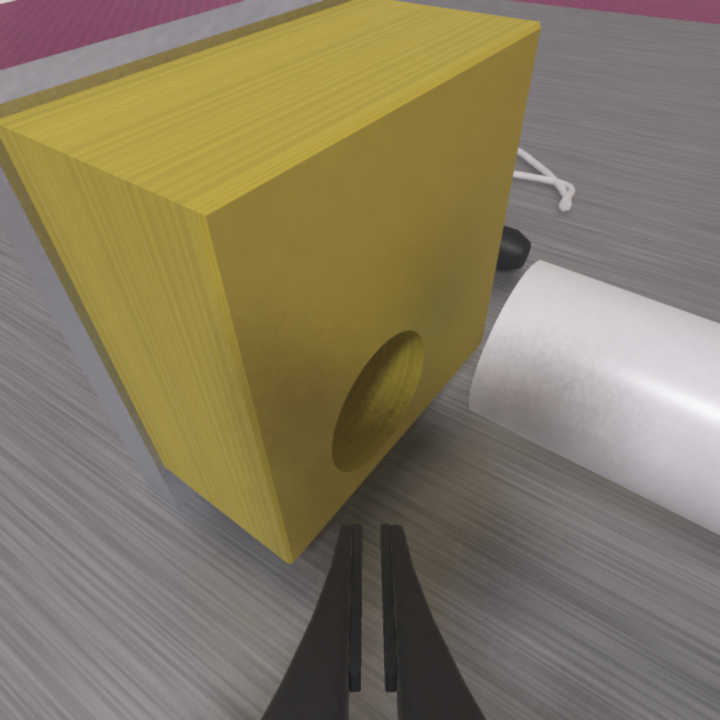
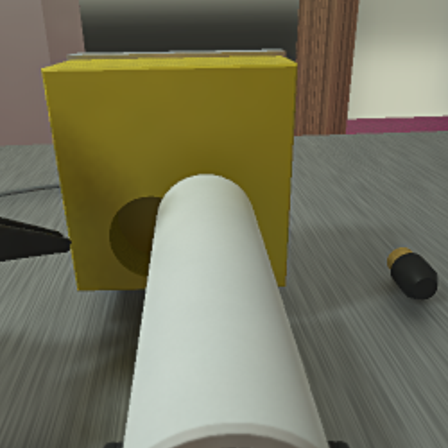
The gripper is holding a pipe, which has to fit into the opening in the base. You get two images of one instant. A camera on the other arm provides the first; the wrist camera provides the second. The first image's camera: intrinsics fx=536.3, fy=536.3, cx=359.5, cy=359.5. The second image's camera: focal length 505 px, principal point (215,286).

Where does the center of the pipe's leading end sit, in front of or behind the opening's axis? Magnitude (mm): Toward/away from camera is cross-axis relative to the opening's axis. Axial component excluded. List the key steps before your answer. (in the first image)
The first image: tip at (508,338), opening at (381,402)
The second image: tip at (205,222), opening at (153,239)
Let g be the gap along the axis, d the offset away from the first image's camera, and s the offset downward in the first image
s ≈ -27.3 mm
In the first image it looks 18.8 mm out along the axis: 0.93 g + 0.37 d + 0.04 s = 18.8
In the second image it looks 18.3 mm across the axis (right is positive): 0.84 d - 0.53 s = 18.3
Solving: g = 19.6 mm, d = 4.6 mm
Answer: behind, 4.6 mm

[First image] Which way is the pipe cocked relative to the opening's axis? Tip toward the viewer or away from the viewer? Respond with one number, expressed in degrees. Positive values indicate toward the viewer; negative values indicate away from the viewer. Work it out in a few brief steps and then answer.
If it were straight, the pipe would be seen about 77° from end-on
It's seen about 79° from end-on
Its back end leans 79 - 77 = 2° away from the viewer, so its tip points toward the viewer
Answer: 2

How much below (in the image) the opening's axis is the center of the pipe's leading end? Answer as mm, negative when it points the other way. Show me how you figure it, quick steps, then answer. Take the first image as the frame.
Tip at (508,338), opening at (381,402)
Gap along the axis ≈ 19.7 mm
Pushed straight in, it lands at (435,306)
Its miss has a component of 109.8 px toward the top of the picture
Scale that way ≈ 4.02 px/mm
Offset = 109.8 / 4.02 = 27.3 mm
Answer: -27.3

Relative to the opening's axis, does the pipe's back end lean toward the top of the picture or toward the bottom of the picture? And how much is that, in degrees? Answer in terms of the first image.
0°

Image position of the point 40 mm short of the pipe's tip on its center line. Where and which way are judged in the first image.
(689,415)

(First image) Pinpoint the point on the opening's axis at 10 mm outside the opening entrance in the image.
(415,421)

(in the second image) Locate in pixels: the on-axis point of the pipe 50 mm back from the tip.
(210,283)

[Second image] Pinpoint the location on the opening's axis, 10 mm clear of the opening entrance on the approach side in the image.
(151,248)

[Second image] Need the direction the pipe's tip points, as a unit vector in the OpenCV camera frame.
[-0.05, -0.49, 0.87]

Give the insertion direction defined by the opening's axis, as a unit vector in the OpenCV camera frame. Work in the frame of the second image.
[-0.02, -0.47, 0.88]

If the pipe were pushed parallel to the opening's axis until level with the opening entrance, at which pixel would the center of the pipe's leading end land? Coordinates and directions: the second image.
(205,205)

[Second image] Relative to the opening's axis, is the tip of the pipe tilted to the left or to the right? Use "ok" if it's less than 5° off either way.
ok

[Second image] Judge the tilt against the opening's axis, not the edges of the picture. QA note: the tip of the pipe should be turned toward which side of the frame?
Right

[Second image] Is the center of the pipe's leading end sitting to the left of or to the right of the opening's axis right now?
right

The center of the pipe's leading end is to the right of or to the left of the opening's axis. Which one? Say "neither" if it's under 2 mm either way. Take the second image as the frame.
right

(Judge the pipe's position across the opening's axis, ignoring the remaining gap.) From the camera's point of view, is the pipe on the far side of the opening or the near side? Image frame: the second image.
The near side
